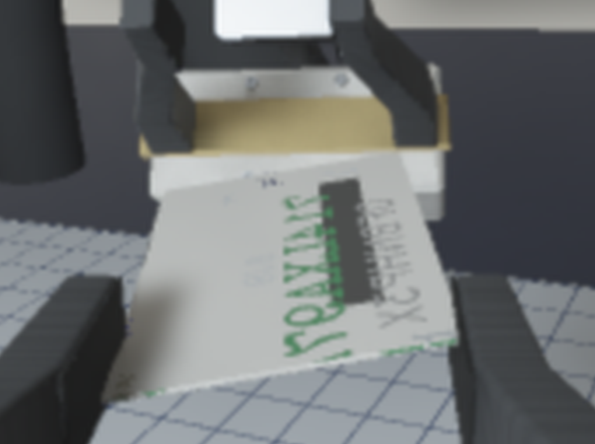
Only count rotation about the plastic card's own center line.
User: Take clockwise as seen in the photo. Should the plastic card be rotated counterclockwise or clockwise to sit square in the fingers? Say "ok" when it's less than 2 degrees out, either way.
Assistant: Clockwise

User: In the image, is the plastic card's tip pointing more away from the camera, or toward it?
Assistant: Away

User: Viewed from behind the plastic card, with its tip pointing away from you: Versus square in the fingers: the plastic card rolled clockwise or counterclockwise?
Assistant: Counterclockwise

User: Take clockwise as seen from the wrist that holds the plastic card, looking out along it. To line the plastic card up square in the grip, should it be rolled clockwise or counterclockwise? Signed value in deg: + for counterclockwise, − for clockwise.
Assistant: -8

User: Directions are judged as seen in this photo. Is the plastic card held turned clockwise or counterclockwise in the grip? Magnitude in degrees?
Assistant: Counterclockwise, 8 degrees
